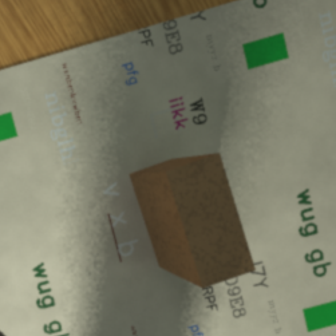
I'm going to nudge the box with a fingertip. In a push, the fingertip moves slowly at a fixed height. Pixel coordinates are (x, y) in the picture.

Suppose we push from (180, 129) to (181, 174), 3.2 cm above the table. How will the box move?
It slides along with almost no turn.

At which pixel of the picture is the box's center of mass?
(185, 217)
